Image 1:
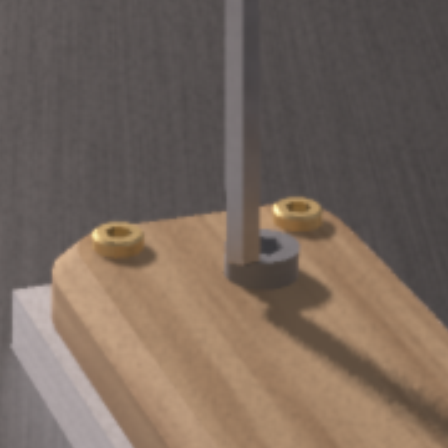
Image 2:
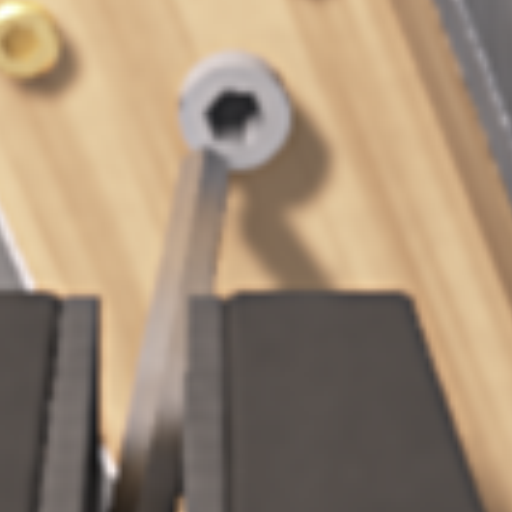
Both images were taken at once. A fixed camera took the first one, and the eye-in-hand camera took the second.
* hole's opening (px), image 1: (262, 245)
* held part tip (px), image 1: (243, 259)
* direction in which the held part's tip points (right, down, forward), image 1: [0.00, 0.98, 0.20]
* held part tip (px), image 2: (205, 170)
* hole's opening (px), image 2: (234, 117)
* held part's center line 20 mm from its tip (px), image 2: (183, 295)
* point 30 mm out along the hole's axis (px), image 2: (235, 338)
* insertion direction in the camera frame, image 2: [0.01, -0.30, 0.95]
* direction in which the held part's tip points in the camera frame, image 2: [0.06, -0.25, 0.97]
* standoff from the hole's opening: 0.2 mm
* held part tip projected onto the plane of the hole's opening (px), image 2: (205, 169)
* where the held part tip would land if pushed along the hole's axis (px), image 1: (243, 261)
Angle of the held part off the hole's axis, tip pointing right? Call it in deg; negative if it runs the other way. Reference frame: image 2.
3
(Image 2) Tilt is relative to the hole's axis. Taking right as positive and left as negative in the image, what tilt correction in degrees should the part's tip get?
-3°
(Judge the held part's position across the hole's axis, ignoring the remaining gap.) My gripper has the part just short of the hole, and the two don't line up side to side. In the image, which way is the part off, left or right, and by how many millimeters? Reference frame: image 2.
Left, 1.5 mm
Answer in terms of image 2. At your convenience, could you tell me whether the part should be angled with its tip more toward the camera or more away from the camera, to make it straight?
Toward
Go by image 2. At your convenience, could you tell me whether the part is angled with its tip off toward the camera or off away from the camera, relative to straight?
Away
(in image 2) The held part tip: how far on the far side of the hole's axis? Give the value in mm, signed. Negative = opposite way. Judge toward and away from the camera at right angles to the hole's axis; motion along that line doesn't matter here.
3.0
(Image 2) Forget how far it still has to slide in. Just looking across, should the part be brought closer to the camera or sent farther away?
closer
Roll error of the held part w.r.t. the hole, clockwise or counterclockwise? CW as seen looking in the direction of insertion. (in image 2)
clockwise
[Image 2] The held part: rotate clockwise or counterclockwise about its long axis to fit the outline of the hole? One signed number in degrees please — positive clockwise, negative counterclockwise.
-22
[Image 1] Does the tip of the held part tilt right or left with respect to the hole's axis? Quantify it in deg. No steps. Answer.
right, 3°
